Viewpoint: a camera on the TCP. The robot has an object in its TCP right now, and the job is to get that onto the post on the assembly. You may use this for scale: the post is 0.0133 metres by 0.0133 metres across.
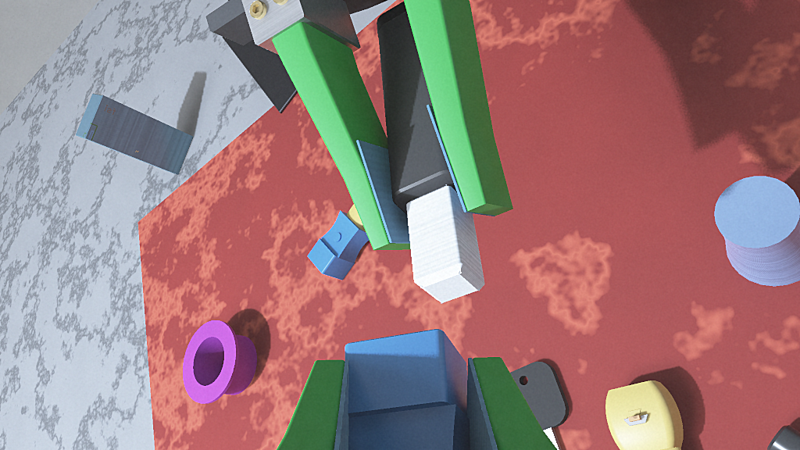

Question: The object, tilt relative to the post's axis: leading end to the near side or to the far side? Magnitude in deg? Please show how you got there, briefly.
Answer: Leading end at [407, 353]
10 mm back along its center line: [409, 409]
If it were straight, that would be at [412, 408]
The difference has a component of 0.6 px to the far side
At about 2.02 px/mm, that's 0.6 / 2.02 = 0.3 mm
Its rear end leans asin(0.3 / 10) = 2° that way, so its leading end points to the near side
=> 2° to the near side
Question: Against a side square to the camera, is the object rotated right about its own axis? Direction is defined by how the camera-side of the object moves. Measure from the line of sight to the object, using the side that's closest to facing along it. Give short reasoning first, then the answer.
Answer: Across its leading end, its midline runs from [362, 360] to [455, 346]
Square to the camera, that would run from [358, 355] to [457, 352]
So it's rolled about 18° left
=> No
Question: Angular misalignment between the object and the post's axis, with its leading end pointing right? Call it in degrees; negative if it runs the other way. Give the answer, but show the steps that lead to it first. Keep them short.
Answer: Leading end at [407, 353]
10 mm back along its center line: [409, 409]
If it were straight, that would be at [412, 408]
The difference has a component of 3.3 px left
At about 5.91 px/mm, that's 3.3 / 5.91 = 0.6 mm
Its rear end leans asin(0.6 / 10) = 3° that way, so its leading end points right
=> 3
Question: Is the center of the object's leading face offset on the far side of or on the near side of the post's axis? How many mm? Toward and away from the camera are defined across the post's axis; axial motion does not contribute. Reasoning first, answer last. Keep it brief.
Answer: Leading end at [407, 353], post at [450, 288]
Gap along the axis ≈ 28.0 mm
Pushed straight on, it lands at [396, 225]
Its miss has a component of 68.7 px to the near side
Scale that way ≈ 2.38 px/mm
Offset = 68.7 / 2.38 = 28.9 mm
=> 28.9 mm to the near side
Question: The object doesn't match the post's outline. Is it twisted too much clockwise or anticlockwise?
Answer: clockwise
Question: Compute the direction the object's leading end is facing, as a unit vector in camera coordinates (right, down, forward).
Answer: [-0.02, -0.84, 0.55]
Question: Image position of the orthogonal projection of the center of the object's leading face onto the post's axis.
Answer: [466, 402]
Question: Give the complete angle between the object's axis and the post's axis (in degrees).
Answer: 4
